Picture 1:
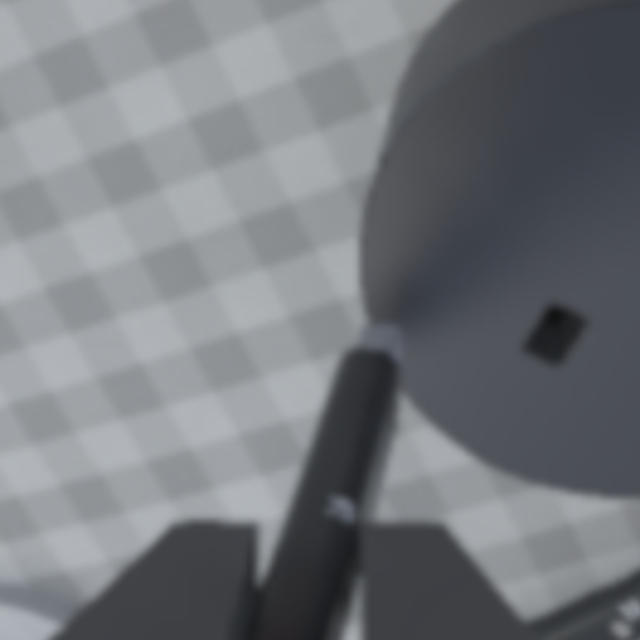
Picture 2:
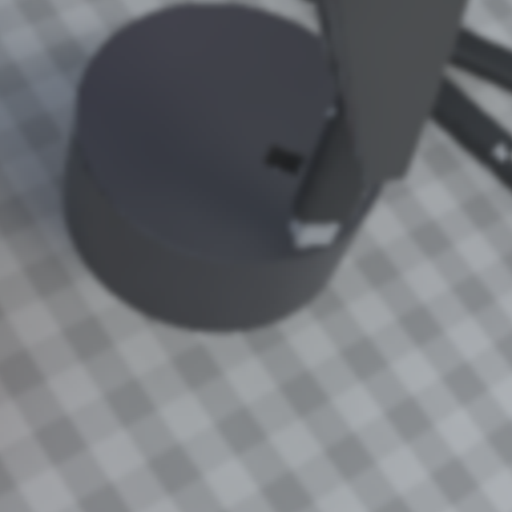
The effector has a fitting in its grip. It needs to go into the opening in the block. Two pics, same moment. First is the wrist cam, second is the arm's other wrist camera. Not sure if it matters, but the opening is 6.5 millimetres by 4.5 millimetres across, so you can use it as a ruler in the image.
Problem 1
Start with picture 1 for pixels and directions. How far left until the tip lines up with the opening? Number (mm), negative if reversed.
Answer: -17
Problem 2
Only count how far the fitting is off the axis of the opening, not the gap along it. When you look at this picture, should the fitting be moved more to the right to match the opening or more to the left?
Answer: right
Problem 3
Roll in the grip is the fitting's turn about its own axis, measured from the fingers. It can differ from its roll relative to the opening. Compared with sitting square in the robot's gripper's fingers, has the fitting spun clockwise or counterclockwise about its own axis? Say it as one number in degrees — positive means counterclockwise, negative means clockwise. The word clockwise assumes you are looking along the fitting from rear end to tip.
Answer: 0
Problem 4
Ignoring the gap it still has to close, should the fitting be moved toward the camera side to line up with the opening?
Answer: Yes
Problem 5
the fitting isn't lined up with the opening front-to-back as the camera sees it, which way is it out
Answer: back, away from the camera
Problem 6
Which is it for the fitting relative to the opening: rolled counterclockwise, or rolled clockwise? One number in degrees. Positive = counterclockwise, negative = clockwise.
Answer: +26
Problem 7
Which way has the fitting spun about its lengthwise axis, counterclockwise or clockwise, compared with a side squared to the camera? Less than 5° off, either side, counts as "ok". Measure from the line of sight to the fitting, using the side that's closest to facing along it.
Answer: Counterclockwise
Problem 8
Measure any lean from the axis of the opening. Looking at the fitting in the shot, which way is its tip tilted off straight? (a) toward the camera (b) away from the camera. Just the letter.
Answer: b
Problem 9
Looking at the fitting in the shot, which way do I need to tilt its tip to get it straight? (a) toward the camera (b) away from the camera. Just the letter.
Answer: a
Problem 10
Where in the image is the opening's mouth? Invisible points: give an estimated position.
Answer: (555, 335)
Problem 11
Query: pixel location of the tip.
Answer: (380, 350)
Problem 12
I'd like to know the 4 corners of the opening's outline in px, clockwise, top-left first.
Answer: (551, 302), (590, 320), (559, 367), (520, 350)
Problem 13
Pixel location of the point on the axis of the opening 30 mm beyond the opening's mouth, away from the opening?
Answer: (556, 515)
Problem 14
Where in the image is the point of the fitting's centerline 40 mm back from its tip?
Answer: (308, 597)
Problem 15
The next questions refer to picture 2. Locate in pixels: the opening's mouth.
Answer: (284, 159)
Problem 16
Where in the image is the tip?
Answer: (311, 234)
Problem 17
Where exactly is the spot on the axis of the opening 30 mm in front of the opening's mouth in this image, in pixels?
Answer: (331, 53)
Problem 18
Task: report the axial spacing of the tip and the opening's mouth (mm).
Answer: 4 mm
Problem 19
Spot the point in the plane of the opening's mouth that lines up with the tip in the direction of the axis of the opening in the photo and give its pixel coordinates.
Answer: (304, 246)
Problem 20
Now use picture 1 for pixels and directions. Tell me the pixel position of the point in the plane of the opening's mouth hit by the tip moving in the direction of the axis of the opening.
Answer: (385, 329)
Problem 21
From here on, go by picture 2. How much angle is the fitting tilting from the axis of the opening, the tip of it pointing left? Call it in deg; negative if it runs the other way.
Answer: -1
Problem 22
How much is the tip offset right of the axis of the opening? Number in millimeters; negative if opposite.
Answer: +9
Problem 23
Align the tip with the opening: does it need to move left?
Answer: Yes
